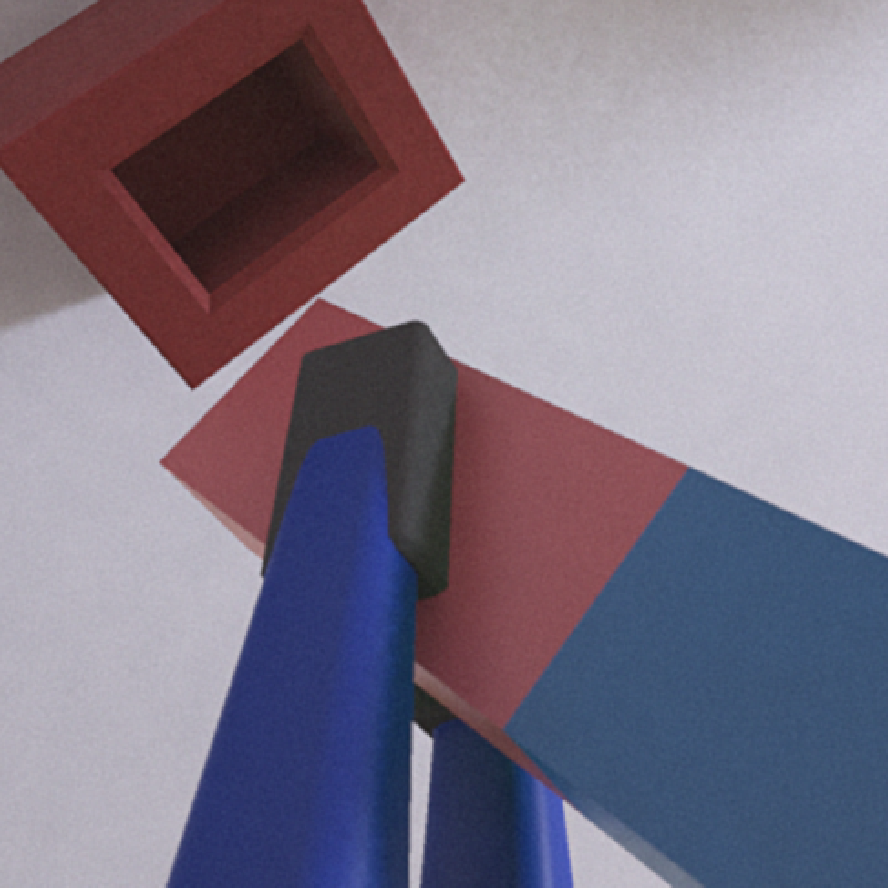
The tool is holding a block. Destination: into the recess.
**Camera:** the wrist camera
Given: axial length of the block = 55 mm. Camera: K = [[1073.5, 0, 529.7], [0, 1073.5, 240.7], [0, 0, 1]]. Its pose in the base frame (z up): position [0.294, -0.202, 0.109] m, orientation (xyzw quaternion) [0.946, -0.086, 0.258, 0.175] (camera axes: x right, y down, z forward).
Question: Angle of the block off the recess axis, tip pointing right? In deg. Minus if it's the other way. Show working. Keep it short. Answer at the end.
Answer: Tip at [276, 419]
30 mm back along its center line: [559, 594]
If it were straight, that would be at [459, 654]
The difference has a component of 115.7 px right
At about 16.76 px/mm, that's 115.7 / 16.76 = 6.9 mm
Its tail end leans asin(6.9 / 30) = 13° that way, so its tip points left
So: -13
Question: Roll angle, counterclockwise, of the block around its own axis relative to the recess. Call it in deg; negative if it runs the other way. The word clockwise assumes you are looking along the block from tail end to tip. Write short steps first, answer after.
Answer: Across its tip, its midline runs from [207, 493] to [341, 350]
Matched to the recess, that would run from [205, 491] to [343, 352]
So it's rolled about 2° counterclockwise
So: 2
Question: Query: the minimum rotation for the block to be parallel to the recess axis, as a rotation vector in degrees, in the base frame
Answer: [0, -13, 0]
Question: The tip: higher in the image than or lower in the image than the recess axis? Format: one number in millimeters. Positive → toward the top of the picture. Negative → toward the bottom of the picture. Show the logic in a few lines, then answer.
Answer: Tip at [276, 419], recess at [258, 170]
Gap along the axis ≈ 9.9 mm
Pushed straight in, it lands at [238, 369]
Its miss has a component of 192.0 px toward the bottom of the picture
Scale that way ≈ 11.45 px/mm
Offset = 192.0 / 11.45 = 16.8 mm
So: -16.8
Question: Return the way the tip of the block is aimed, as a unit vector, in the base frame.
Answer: [-0.23, 0.00, -0.97]
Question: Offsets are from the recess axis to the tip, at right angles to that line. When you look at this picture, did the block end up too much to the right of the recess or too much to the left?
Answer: left
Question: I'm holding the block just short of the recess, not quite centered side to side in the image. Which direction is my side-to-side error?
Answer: Leftward.
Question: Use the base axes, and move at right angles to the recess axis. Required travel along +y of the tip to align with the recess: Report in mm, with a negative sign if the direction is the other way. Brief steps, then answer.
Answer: Move right ≈ 3.2 mm, along [1.00, -0.08, 0.00]
Move toward the bottom of the picture ≈ -16.8 mm, along [-0.08, -1.00, 0.00]
y: 3.2 × -0.08 + -16.8 × -1.0 = 16.5 mm
So: 16.5
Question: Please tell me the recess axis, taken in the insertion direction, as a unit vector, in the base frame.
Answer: [0.00, 0.00, -1.00]
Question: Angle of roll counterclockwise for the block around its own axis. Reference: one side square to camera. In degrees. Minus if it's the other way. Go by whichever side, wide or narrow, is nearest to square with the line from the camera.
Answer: -13
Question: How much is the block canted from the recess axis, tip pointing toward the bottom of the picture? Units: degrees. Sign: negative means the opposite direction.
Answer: 1
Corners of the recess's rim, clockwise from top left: [112, 172], [305, 39], [385, 169], [212, 298]
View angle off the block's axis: 39 degrees
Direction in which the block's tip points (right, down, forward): [-0.70, -0.22, 0.68]
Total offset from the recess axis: 17.1 mm
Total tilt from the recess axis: 13 degrees
